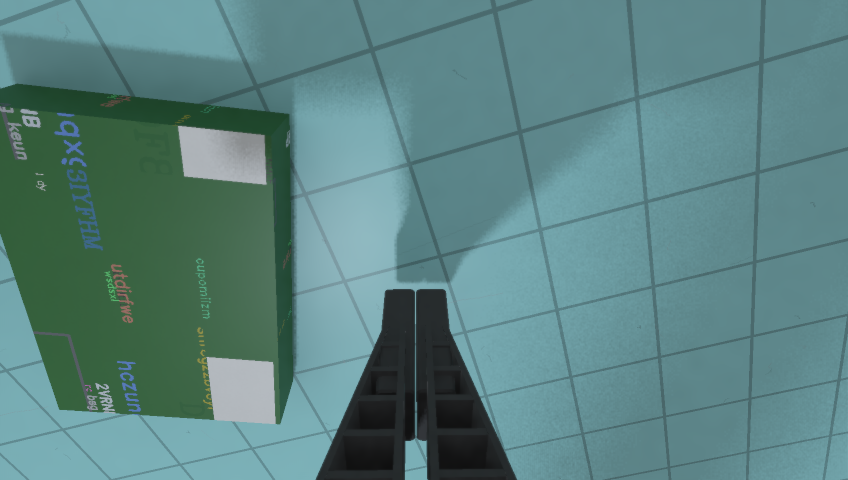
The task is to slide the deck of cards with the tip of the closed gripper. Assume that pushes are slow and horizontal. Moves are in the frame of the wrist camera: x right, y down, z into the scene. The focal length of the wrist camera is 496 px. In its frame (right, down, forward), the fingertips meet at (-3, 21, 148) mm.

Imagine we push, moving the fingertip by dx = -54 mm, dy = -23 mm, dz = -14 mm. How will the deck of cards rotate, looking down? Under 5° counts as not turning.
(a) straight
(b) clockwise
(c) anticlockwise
c
